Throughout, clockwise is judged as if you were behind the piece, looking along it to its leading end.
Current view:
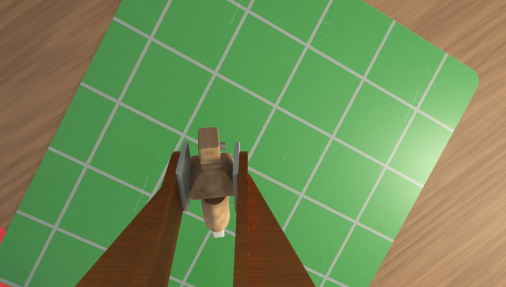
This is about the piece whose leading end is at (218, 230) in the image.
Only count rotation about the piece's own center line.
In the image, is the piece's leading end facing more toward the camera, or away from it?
away

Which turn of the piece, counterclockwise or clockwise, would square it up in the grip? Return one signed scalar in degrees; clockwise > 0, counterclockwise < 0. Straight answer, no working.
8
